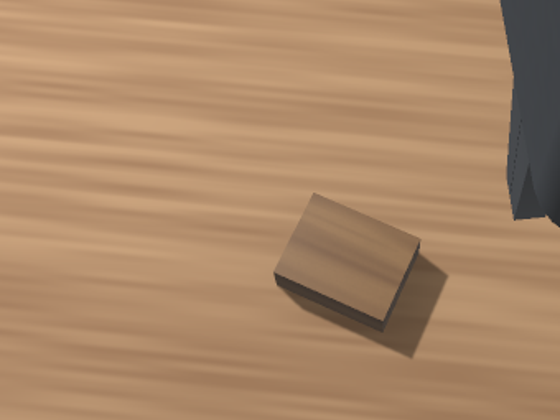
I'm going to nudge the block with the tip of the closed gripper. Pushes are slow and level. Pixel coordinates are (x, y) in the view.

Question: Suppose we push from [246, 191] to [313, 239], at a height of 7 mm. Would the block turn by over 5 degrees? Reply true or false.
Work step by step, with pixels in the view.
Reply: In the view, it goes mostly right.
The center of mass is at [347, 262].
The push's line passes through the center of mass.
Pushing right, through the center of mass, slides it with almost no turn.
Answer: false
